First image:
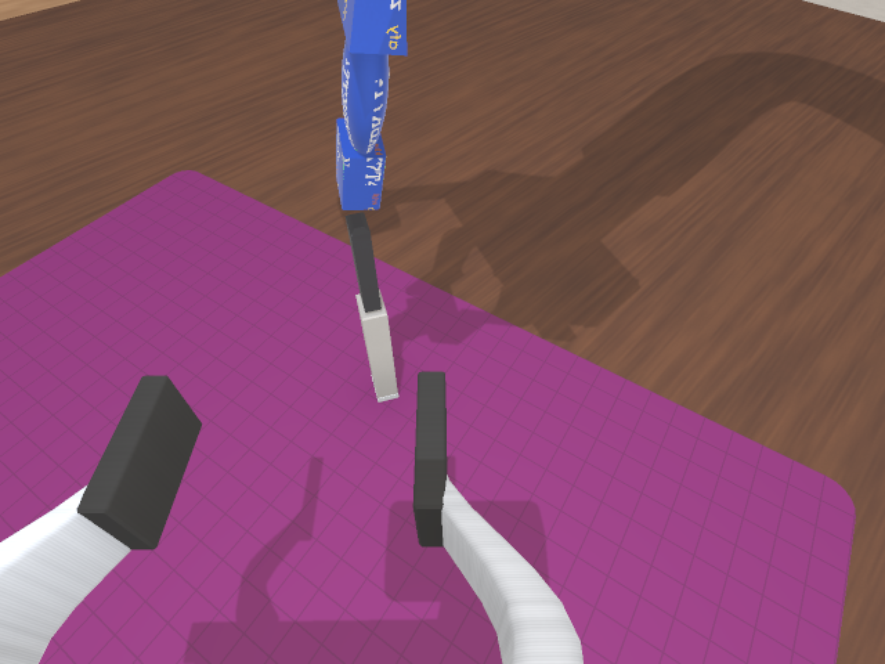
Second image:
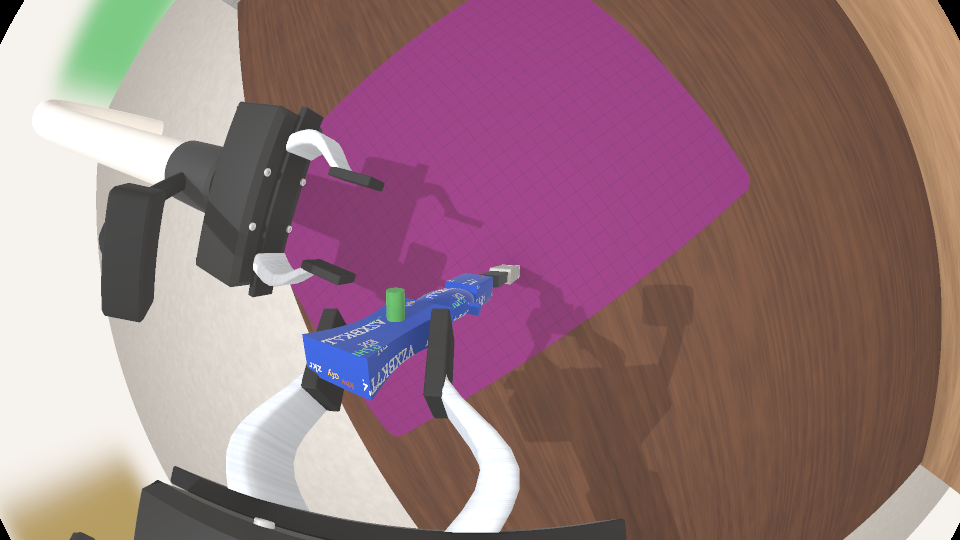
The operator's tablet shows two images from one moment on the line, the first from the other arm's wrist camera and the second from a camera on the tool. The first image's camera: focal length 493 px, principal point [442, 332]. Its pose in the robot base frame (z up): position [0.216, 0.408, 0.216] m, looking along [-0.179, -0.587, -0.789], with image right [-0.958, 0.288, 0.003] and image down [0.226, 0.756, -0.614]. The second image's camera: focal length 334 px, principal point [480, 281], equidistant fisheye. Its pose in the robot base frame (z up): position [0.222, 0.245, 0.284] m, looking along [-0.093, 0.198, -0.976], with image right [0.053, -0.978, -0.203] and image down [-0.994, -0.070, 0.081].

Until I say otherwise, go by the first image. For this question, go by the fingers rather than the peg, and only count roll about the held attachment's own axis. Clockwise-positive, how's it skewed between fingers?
+4°
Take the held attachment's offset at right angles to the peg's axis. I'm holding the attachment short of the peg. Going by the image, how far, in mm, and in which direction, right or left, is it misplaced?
2 mm, right
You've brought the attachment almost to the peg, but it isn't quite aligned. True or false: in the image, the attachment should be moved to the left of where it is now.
True
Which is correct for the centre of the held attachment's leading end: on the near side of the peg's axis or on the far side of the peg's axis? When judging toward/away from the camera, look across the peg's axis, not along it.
Near side
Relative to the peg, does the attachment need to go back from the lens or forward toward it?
Back from the lens, 2 mm.
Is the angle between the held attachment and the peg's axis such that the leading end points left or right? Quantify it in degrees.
Left, 9°
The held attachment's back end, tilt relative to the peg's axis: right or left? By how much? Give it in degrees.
Right, 9°
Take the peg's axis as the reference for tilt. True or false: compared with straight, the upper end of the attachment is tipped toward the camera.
True
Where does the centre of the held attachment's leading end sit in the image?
[357, 191]
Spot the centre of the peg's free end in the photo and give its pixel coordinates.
[356, 220]
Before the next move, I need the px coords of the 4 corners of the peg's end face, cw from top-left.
[350, 214], [359, 212], [364, 226], [354, 228]
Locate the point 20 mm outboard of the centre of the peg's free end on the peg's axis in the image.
[347, 167]
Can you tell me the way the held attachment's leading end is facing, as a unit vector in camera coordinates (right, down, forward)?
[-0.20, 0.49, 0.85]
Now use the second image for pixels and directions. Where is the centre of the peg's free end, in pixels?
[488, 281]
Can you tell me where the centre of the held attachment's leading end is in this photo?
[478, 285]
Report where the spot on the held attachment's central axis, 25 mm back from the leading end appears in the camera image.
[455, 298]
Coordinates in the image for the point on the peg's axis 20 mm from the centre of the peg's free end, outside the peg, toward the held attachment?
[480, 284]
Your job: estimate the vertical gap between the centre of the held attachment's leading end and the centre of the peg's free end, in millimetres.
13 mm
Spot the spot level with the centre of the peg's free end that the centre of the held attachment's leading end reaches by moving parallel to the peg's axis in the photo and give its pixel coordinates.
[483, 283]
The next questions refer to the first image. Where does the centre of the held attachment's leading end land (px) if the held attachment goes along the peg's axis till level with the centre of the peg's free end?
[362, 224]
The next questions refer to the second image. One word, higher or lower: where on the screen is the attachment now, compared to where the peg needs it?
lower
